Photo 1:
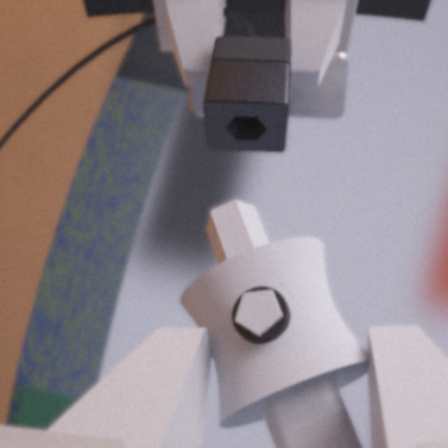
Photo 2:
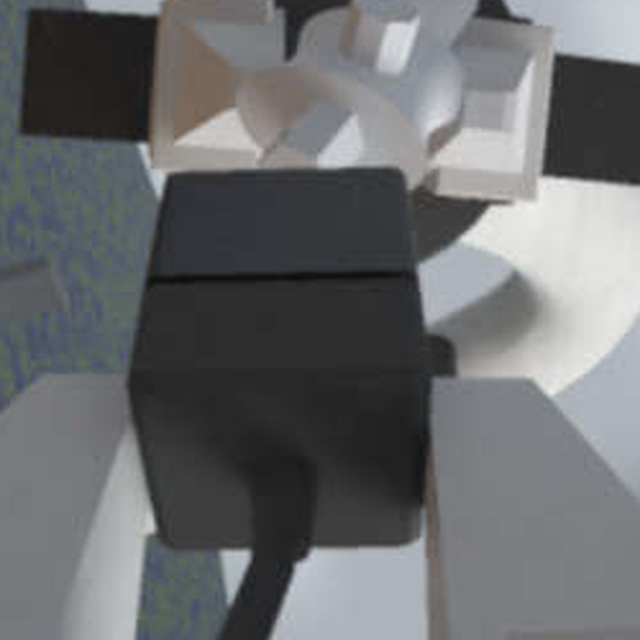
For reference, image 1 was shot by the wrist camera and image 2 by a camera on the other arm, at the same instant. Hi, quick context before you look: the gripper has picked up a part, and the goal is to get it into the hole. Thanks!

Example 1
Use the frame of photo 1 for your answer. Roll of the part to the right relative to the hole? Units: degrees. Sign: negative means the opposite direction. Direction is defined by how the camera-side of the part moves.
-15
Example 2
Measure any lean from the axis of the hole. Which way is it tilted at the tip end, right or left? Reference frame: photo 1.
left
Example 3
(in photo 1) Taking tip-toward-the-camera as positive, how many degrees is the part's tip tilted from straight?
-6 degrees
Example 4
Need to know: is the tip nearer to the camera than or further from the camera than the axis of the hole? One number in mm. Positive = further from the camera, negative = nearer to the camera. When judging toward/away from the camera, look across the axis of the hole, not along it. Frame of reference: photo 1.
-12.7
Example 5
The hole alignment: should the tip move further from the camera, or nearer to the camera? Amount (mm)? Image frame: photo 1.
12.7 mm further
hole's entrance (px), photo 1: (246, 128)
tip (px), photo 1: (229, 216)
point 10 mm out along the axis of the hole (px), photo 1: (242, 163)
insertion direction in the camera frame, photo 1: [0.00, -0.92, 0.40]
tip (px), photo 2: (291, 179)
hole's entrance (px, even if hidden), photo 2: (288, 256)
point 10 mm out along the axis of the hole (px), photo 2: (290, 189)
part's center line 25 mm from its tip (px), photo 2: (362, 92)
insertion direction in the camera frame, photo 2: [0.04, 0.62, -0.78]
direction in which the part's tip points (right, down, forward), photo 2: [-0.32, 0.53, -0.78]
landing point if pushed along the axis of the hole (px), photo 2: (286, 371)
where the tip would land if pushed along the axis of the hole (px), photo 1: (242, 89)
